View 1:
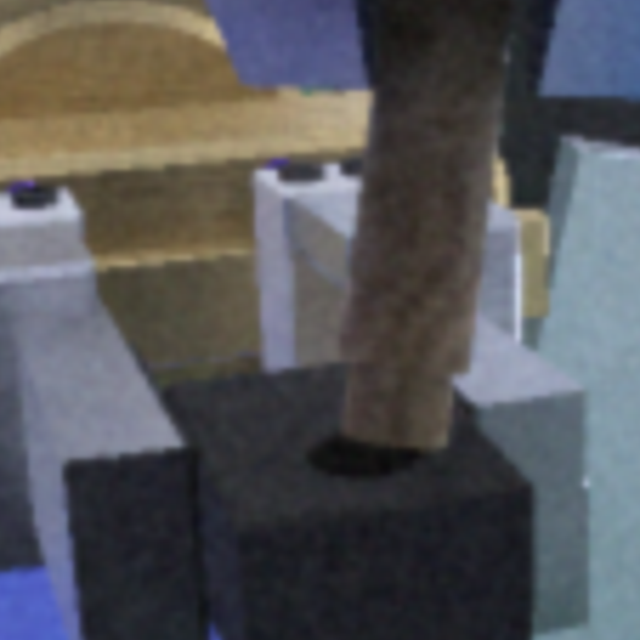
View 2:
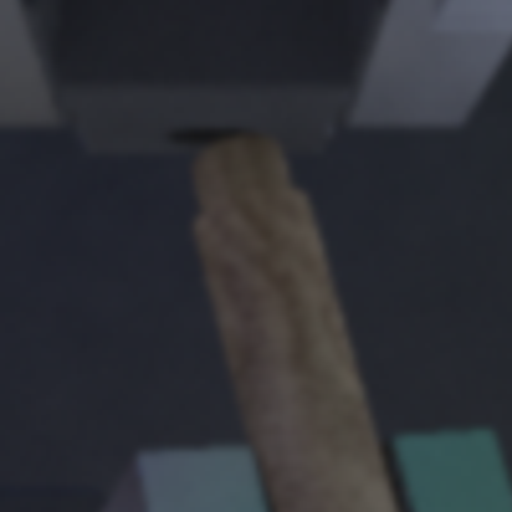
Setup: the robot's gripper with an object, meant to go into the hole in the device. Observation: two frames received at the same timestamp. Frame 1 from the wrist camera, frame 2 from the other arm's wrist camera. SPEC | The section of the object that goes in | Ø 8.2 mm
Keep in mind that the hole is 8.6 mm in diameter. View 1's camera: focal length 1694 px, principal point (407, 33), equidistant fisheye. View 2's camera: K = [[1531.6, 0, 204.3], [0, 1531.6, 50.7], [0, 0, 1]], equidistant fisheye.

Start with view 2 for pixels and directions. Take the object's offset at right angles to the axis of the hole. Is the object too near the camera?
No
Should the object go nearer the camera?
Yes
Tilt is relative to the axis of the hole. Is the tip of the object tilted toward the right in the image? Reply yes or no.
no
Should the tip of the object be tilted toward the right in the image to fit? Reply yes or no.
yes
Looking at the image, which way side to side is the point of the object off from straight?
Left
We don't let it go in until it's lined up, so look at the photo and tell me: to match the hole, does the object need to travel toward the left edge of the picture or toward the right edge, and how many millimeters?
Toward the left edge, 1.9 mm
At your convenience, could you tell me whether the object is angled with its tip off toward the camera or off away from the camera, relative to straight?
Away
